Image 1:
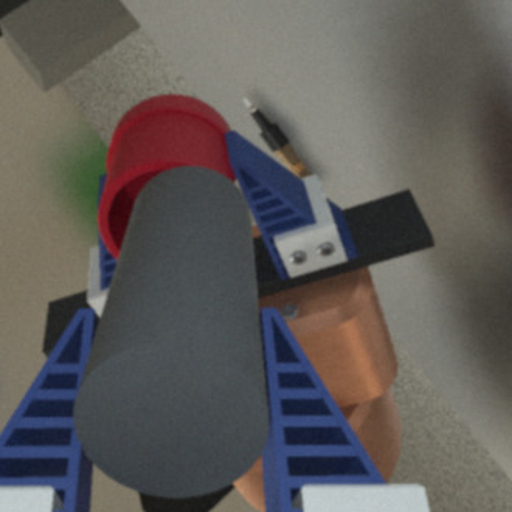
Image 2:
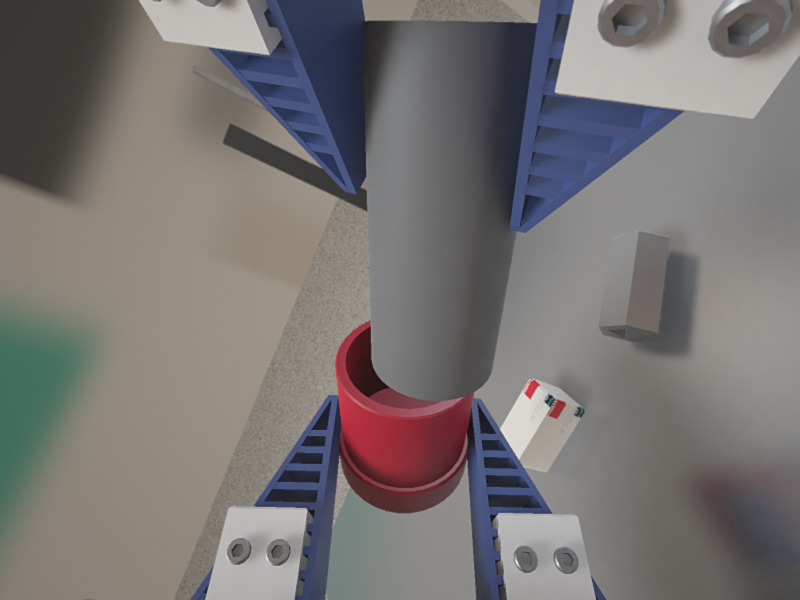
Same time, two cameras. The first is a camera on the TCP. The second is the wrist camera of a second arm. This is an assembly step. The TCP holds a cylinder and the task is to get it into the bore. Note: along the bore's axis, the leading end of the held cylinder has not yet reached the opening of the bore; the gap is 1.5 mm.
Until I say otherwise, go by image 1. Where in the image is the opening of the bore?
(168, 223)

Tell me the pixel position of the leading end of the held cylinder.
(191, 220)

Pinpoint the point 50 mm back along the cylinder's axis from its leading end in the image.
(177, 357)

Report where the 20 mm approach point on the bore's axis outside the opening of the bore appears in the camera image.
(164, 273)

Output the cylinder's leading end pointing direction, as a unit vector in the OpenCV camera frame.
[0.05, -0.36, 0.93]

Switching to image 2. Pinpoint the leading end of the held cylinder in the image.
(431, 356)

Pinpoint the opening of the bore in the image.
(406, 358)

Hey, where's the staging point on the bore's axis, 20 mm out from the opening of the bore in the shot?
(409, 291)

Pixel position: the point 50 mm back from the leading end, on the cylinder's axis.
(448, 128)

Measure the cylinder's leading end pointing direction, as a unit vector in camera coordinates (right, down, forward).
[-0.01, 0.84, 0.54]

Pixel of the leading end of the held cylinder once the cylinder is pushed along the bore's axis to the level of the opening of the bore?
(431, 360)

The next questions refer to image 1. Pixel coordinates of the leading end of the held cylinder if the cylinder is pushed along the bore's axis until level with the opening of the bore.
(191, 217)

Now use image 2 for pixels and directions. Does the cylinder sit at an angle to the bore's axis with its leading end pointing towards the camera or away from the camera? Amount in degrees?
Towards, 6 degrees

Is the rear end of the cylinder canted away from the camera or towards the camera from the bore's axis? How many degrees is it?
Away, 6 degrees

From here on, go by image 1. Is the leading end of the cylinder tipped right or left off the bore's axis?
Right

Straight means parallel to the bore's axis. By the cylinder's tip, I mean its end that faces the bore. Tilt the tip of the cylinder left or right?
Left
